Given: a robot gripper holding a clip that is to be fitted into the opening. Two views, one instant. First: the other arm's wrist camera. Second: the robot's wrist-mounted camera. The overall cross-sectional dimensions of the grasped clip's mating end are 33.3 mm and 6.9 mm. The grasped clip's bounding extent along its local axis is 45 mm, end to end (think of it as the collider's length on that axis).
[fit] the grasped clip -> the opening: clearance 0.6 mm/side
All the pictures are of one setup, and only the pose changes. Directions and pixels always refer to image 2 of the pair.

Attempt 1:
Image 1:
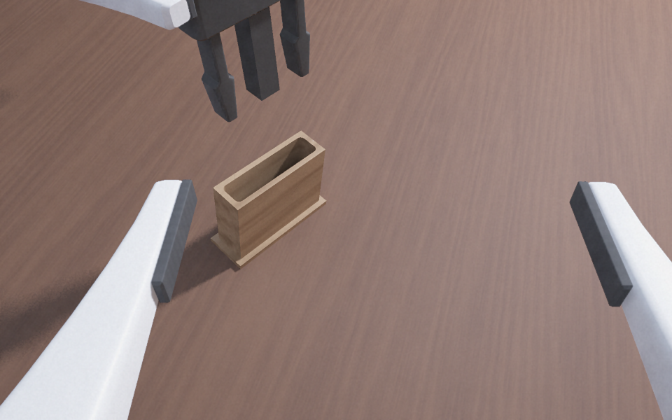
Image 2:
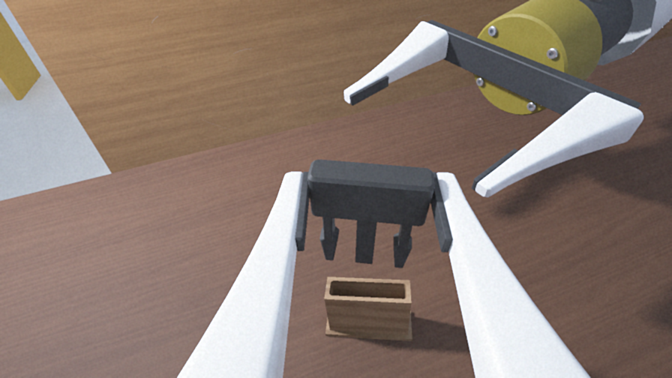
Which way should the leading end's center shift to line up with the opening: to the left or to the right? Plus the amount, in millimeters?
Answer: 0.8 mm right
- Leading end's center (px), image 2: (364, 256)
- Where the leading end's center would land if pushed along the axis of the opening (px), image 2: (366, 298)

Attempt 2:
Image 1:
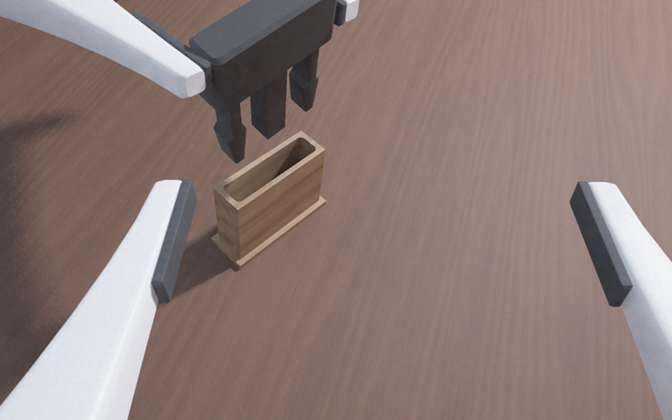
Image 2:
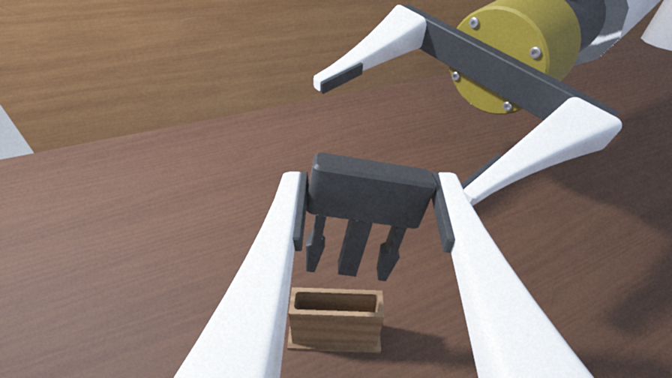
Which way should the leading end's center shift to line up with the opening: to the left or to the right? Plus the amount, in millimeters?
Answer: 2.7 mm left
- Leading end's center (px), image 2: (346, 269)
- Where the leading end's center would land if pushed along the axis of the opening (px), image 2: (343, 298)

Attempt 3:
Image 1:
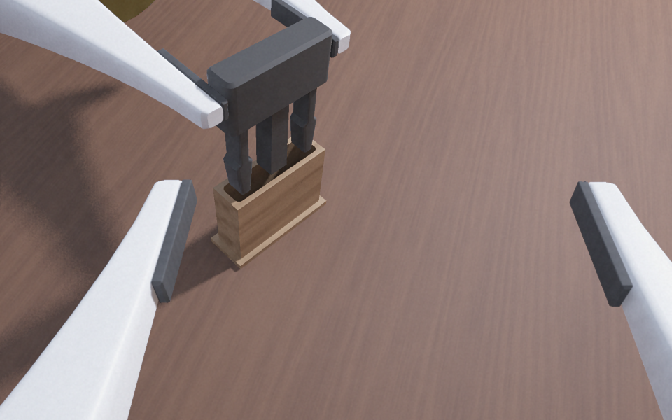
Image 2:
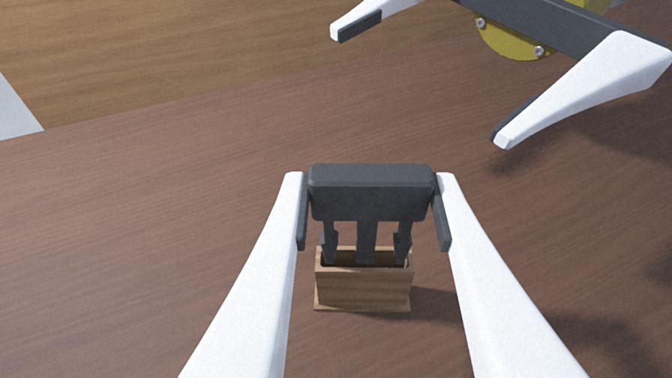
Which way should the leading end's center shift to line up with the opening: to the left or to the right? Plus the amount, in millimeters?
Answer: 0.0 mm
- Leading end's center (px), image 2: (364, 256)
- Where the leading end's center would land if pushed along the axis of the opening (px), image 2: (364, 258)

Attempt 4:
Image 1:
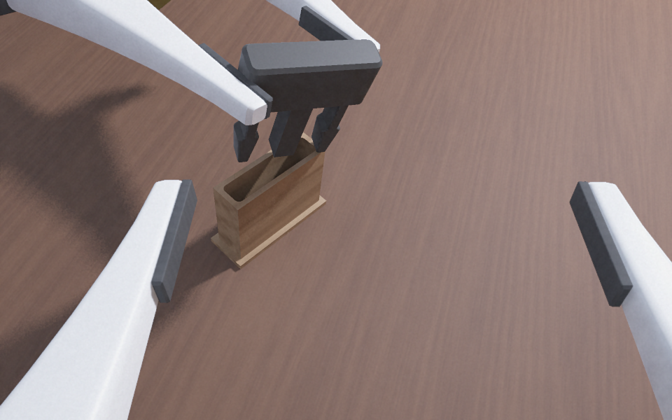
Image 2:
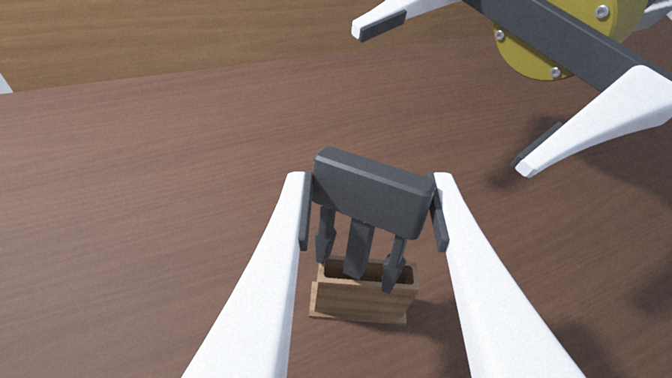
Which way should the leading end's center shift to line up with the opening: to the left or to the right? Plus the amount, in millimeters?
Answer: 5.1 mm right
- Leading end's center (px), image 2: (354, 271)
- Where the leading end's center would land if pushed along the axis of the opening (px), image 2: (353, 275)

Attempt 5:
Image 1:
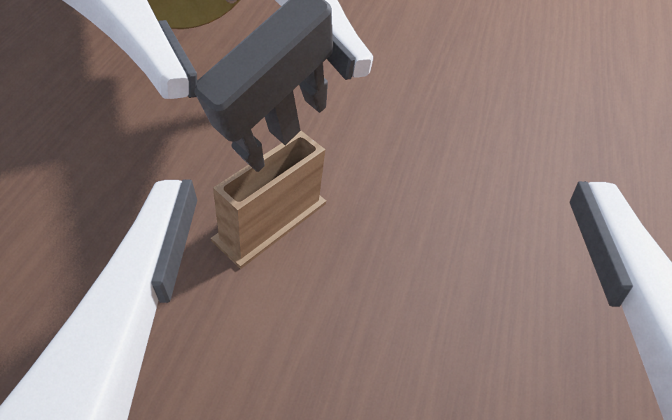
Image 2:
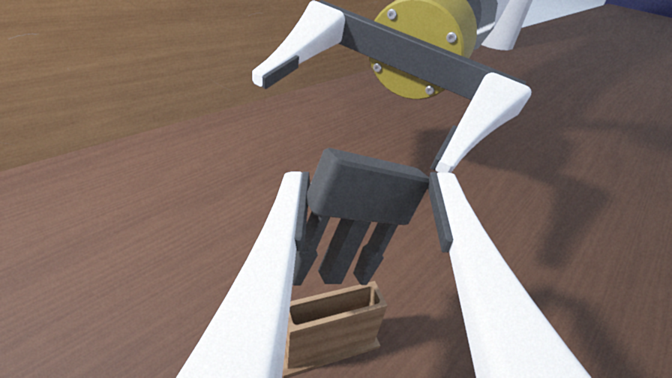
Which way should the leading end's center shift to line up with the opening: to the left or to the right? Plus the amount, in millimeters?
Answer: 4.2 mm right
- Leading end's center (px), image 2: (328, 278)
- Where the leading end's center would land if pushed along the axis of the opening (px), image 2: (324, 303)
